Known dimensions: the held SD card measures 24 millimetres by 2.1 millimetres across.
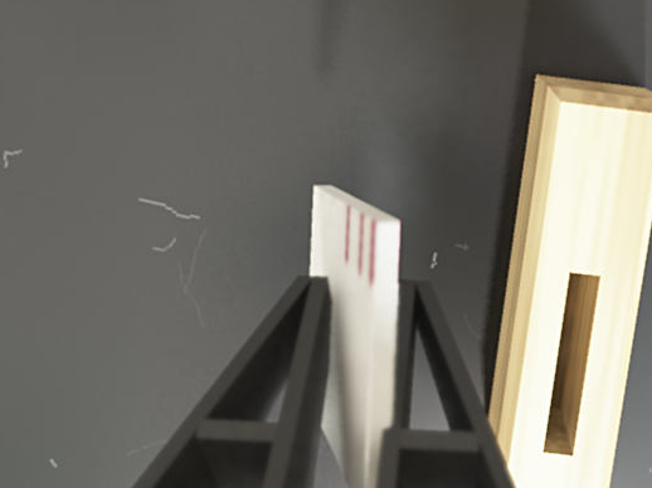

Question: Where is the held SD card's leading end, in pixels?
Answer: (318, 286)
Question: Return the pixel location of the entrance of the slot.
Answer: (571, 365)
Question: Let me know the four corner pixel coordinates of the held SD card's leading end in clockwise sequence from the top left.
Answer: (313, 185), (331, 185), (322, 387), (304, 389)
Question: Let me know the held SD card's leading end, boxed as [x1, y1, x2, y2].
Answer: [304, 185, 331, 389]
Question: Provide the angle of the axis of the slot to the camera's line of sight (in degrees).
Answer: 27
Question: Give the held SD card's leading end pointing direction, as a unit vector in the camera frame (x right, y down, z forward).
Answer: [-0.32, 0.03, 0.95]
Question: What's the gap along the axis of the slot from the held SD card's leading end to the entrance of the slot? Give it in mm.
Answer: 12.2 mm
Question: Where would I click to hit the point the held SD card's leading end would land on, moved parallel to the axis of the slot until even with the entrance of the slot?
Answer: (332, 253)
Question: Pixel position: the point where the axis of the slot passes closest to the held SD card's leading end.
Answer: (586, 412)
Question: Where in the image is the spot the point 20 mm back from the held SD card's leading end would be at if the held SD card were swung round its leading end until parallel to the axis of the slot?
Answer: (284, 364)
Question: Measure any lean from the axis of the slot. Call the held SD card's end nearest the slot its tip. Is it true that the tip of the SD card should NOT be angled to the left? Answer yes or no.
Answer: yes
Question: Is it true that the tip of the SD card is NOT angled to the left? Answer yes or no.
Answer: no
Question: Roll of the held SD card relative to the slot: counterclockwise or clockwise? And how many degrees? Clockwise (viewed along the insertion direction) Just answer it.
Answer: 4° counterclockwise
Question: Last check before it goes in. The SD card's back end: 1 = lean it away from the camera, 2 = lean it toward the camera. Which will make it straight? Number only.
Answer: 1
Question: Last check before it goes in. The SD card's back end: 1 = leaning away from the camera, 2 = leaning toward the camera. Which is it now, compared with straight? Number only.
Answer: 2
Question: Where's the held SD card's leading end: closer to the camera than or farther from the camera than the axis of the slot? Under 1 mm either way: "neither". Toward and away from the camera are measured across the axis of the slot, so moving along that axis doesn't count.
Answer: Closer
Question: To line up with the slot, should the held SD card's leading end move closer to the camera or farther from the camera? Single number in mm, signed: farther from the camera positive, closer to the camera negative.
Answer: 16.5
